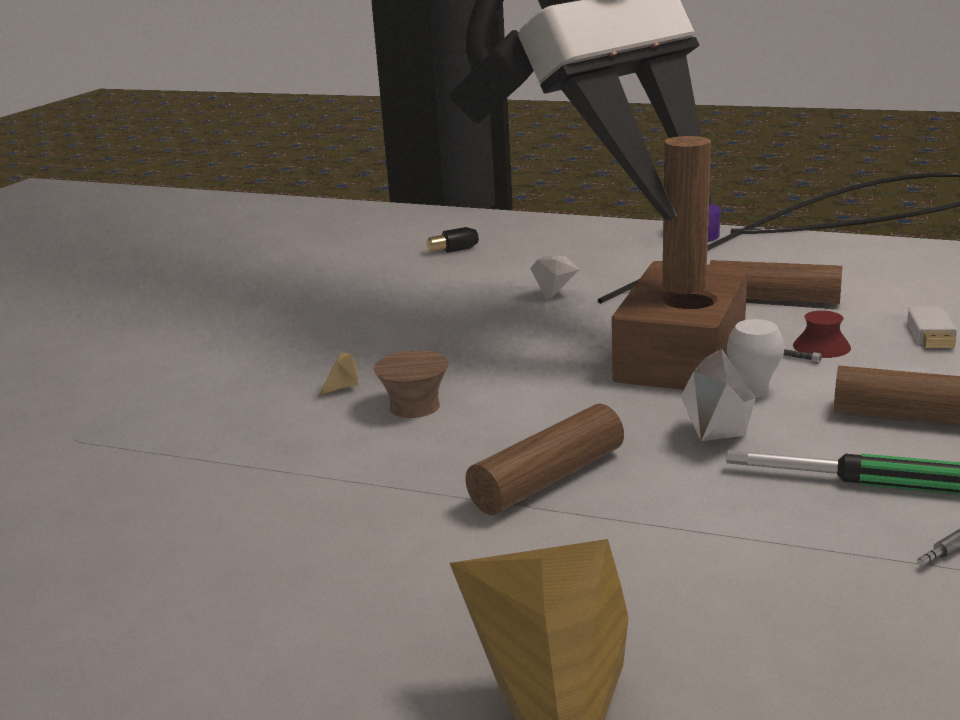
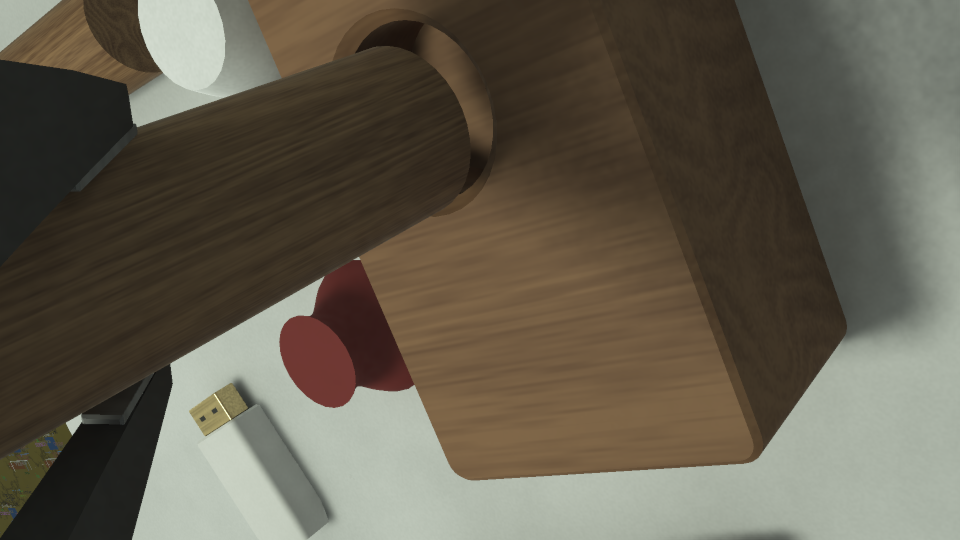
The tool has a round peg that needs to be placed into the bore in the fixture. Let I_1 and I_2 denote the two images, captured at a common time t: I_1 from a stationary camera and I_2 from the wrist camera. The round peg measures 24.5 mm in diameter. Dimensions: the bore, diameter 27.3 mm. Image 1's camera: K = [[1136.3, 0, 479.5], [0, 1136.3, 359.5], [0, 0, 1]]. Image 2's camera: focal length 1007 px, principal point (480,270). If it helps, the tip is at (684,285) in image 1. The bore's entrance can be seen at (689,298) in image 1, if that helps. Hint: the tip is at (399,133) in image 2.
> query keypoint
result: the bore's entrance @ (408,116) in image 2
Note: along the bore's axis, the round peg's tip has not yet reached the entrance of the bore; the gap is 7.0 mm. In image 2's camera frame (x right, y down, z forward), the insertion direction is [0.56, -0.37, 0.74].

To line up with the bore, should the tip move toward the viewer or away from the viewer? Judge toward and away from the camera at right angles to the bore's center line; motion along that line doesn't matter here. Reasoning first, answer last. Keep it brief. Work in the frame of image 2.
Image 2: tip at (399,133), bore at (408,116)
Image 1: tip at (684,285), bore at (689,298)
Let g be the gap along the axis, d the offset away from image 2's camera, and s the offset downward in image 2
s ≈ 1.7 mm
In image 2 it looks 2.1 mm out along the axis: 0.67 g + 0.74 d - 0.01 s = 2.1
In image 1 it looks 7.4 mm out along the axis: 0.93 g - 0.07 d + 0.35 s = 7.4
Solving: g = 7.1 mm, d = -3.5 mm
=> Away
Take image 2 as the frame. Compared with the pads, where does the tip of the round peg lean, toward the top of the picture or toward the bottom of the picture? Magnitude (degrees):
Up, 1°
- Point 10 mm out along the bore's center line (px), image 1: (689,282)
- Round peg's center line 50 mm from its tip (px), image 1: (686,199)
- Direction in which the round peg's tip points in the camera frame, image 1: [0.05, 0.92, 0.40]
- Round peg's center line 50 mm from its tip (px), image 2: (98,268)
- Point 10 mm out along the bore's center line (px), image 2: (364,134)
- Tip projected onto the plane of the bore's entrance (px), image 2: (429,120)
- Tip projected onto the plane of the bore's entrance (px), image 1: (683,297)
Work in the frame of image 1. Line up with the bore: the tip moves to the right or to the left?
Right
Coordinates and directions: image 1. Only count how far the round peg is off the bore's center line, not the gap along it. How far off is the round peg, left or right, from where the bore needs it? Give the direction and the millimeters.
3.0 mm left
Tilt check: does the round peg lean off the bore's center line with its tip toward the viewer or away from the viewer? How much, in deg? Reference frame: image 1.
0°
